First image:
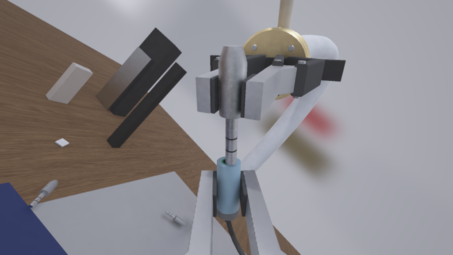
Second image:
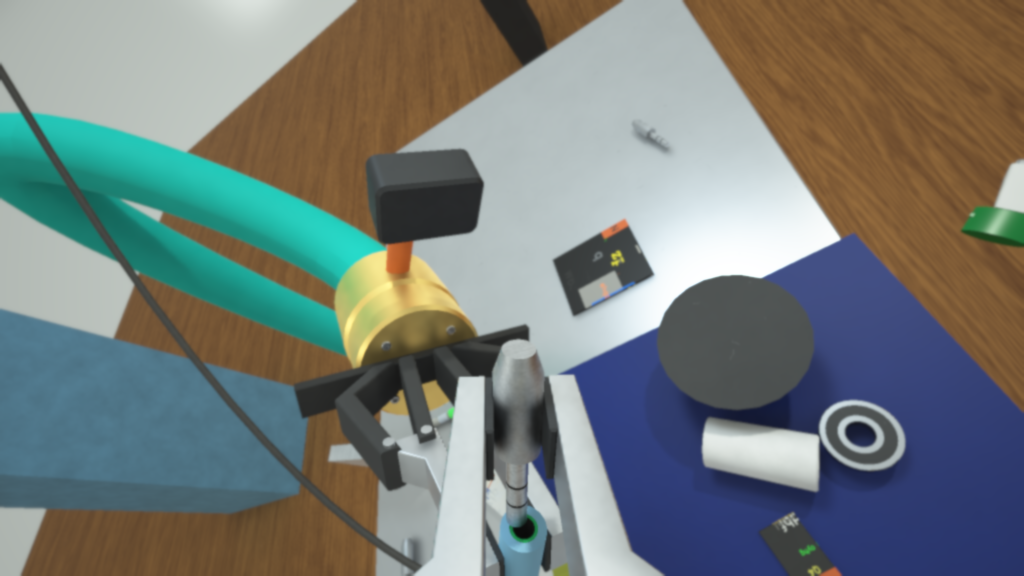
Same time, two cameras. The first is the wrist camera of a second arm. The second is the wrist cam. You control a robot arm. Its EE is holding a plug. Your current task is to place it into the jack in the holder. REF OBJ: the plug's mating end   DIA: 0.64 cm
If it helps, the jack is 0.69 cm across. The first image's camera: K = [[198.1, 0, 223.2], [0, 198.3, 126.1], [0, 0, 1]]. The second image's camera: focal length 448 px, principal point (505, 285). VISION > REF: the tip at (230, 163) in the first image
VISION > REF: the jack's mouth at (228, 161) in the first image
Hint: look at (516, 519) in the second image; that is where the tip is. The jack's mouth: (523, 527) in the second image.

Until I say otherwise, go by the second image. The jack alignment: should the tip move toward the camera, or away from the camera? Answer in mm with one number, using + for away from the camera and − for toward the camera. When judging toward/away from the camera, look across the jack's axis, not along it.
-1.8
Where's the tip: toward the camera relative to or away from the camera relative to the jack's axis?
away
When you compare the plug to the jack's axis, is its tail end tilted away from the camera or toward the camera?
away
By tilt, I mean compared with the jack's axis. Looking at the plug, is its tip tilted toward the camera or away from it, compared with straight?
toward
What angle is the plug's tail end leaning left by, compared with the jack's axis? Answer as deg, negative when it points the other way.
4.2
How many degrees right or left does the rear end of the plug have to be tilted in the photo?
4.2° right.
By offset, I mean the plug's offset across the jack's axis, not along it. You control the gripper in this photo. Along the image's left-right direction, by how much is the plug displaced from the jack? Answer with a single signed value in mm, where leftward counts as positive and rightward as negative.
+2.5 mm
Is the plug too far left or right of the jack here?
left
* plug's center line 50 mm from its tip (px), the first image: (232, 73)
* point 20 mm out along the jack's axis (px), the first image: (229, 128)
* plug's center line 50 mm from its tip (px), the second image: (518, 387)
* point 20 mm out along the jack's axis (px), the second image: (529, 490)
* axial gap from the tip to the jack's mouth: 0.4 mm
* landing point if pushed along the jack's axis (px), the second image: (516, 520)
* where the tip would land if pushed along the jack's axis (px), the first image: (230, 163)
